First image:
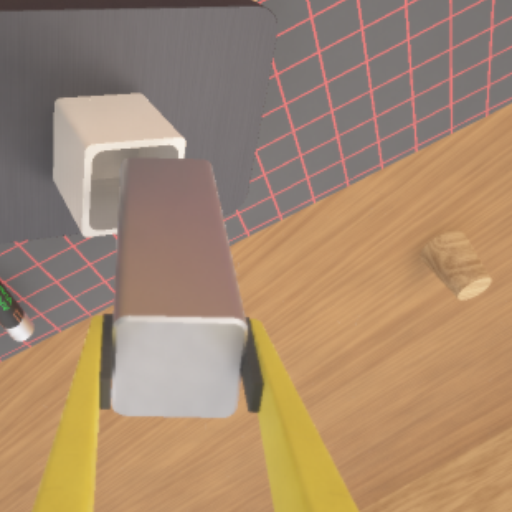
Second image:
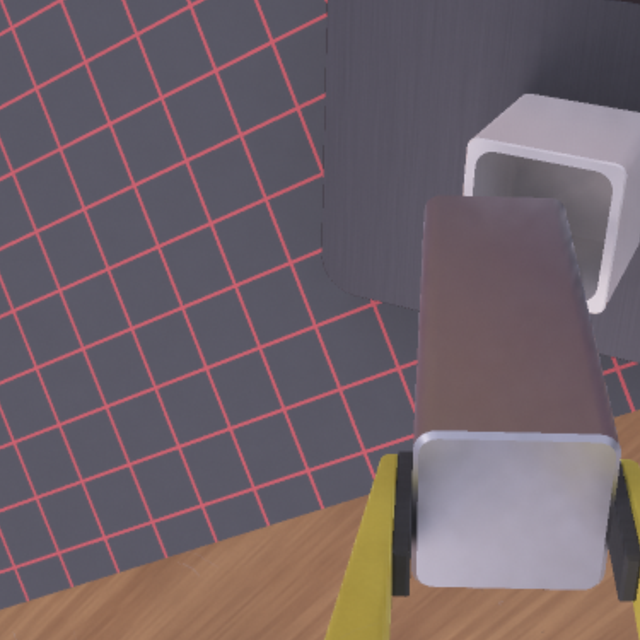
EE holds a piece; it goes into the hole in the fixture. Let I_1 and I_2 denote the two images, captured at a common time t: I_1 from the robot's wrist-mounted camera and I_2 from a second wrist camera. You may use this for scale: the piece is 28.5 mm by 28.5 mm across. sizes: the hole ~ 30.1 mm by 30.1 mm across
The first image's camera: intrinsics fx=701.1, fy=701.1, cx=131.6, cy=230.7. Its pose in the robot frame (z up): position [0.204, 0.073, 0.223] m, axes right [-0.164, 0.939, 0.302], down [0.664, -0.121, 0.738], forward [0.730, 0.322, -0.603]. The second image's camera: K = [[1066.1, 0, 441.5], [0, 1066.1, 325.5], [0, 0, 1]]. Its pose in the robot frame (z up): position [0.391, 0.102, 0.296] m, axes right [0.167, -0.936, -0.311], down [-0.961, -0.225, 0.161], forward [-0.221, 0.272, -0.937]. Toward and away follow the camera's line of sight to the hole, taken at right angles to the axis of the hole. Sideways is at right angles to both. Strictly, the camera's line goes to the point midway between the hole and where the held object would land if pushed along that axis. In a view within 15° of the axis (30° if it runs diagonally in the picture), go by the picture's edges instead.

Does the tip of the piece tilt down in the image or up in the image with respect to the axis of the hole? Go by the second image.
Up

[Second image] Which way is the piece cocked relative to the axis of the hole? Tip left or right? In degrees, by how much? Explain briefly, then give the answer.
Tip at x=492, y=258
50 mm back along its center line: x=502, y=393
If it were straight, that would be at x=401, y=368
The difference has a component of 97.1 px right
At about 5.71 px/mm, that's 97.1 / 5.71 = 17.0 mm
Its back end leans asin(17.0 / 50) = 20° that way, so its tip points left
Answer: Left, 20 degrees

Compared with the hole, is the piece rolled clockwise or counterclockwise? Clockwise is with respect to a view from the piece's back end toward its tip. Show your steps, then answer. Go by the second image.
Across its tip, its midline runs from x=427, y=257 to x=557, y=260
Matched to the hole, that would run from x=427, y=254 to x=556, y=262
So it's rolled about 2° counterclockwise
Answer: Counterclockwise

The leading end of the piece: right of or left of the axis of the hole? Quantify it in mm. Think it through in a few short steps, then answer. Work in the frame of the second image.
Tip at x=492, y=258, hole at x=536, y=227
Gap along the axis ≈ 13.4 mm
Pushed straight in, it lands at x=510, y=235
Its miss has a component of 25.4 px left
Scale that way ≈ 4.48 px/mm
Offset = 25.4 / 4.48 = 5.7 mm
Answer: Left, 5.7 mm

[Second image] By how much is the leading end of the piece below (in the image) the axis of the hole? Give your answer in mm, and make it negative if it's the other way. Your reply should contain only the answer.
2.6

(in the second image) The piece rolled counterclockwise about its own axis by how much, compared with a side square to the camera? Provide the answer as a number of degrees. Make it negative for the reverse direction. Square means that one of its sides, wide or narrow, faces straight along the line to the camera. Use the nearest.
-7
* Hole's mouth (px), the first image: x=133, y=188
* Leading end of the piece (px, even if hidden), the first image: x=164, y=198
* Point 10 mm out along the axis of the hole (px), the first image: x=144, y=203
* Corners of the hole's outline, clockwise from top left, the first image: x=92, y=151, x=179, y=143, x=170, y=221, x=88, y=232
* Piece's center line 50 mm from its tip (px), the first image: x=171, y=288
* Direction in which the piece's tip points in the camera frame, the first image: [0.01, -0.50, 0.86]
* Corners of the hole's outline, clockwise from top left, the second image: x=476, y=148, x=615, y=174, x=594, y=305, x=464, y=275
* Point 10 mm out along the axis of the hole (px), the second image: x=523, y=244
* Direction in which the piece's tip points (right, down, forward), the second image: [0.01, -0.50, 0.86]
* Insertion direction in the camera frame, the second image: [0.35, -0.42, 0.84]
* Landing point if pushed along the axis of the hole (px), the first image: x=149, y=178

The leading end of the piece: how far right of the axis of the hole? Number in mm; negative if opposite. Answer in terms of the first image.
6.2

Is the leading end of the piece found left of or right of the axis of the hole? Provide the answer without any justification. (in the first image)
Right

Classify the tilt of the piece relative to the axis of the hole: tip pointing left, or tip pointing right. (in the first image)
Right
